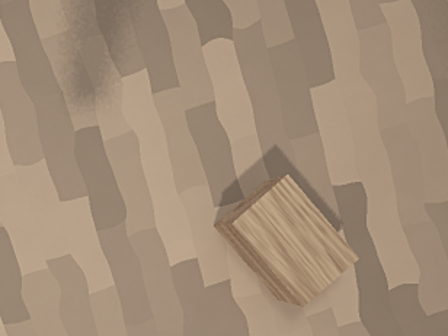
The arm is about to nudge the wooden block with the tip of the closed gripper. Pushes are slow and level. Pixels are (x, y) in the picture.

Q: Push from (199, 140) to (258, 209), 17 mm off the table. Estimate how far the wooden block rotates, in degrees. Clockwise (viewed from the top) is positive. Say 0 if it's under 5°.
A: 0
